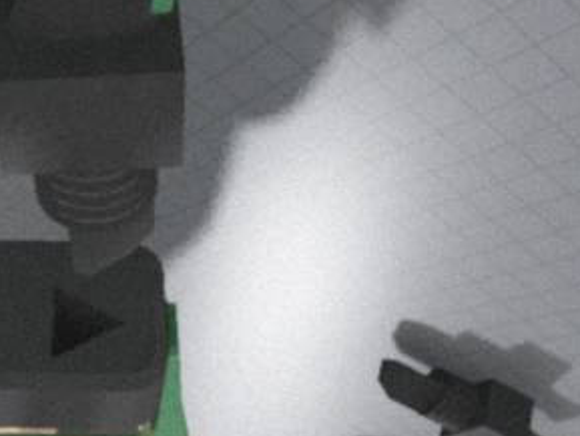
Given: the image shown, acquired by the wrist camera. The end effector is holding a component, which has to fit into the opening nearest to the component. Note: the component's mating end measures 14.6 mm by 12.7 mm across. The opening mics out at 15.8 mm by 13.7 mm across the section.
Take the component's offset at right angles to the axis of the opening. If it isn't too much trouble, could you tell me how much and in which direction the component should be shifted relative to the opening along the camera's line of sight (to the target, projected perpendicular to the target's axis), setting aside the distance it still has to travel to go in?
2.7 mm away from the camera
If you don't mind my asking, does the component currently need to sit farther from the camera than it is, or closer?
farther
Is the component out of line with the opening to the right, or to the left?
right
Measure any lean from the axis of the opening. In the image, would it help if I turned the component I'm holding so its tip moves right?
No
